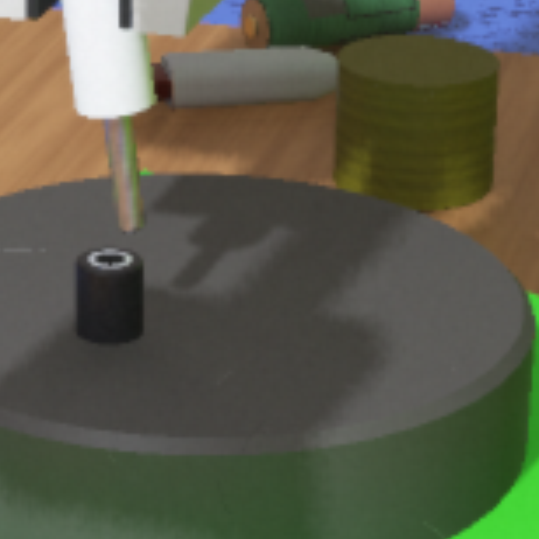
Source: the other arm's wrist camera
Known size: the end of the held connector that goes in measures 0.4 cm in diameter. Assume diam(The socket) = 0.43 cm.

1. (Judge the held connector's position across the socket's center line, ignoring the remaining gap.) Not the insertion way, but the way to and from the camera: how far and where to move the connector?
2.2 mm closer to the camera

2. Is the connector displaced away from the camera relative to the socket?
Yes

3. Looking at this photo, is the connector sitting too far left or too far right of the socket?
It's sitting too far right.

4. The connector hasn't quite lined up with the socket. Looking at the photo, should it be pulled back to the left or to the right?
It should be pulled back to the left.

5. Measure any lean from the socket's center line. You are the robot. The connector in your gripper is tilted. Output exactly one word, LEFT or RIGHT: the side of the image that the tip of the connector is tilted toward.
RIGHT

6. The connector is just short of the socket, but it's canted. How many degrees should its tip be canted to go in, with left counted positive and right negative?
+7°

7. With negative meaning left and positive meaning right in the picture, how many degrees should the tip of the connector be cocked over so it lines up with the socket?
-7°
